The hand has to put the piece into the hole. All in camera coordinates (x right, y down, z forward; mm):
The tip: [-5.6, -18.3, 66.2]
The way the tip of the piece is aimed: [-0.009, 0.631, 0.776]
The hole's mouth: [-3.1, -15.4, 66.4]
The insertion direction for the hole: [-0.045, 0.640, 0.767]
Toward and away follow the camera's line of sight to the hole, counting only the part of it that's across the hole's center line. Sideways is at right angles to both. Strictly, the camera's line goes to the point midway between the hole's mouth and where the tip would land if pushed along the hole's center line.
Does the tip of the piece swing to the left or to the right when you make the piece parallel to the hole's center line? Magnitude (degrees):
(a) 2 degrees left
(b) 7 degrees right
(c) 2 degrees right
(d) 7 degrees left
a
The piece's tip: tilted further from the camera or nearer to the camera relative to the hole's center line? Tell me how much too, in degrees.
1 degree further
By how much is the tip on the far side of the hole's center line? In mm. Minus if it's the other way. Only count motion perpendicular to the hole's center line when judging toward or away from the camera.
+2.2
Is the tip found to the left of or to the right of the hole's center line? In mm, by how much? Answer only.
2.5 mm left
